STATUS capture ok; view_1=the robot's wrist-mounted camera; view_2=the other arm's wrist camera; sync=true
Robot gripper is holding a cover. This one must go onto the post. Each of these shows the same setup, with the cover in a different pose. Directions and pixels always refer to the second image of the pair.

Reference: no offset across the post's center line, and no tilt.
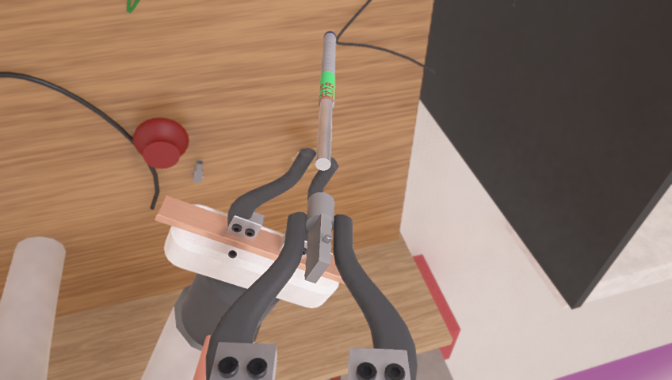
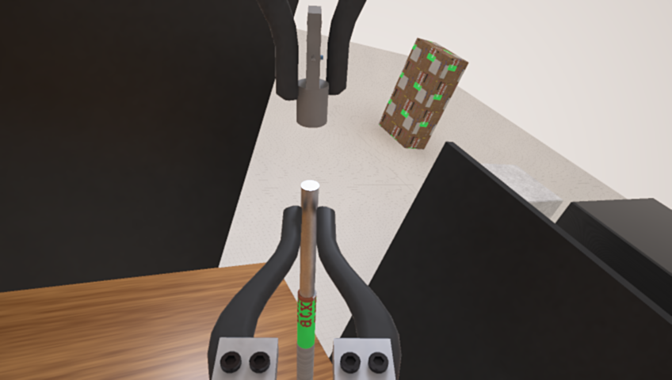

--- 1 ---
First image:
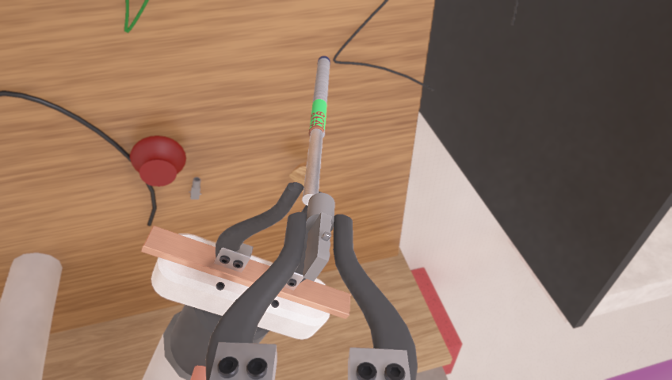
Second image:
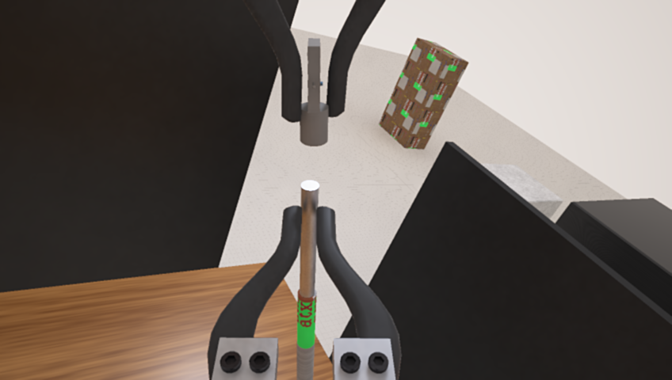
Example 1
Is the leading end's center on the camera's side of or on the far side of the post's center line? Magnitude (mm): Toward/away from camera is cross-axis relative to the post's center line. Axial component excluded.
far side, 11.5 mm

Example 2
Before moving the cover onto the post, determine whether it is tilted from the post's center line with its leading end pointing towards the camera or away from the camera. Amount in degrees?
towards, 1.4°

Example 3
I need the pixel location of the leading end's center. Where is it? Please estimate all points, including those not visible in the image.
(313,140)

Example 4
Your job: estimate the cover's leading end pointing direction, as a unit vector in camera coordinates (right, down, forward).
[-0.03, 0.85, 0.53]
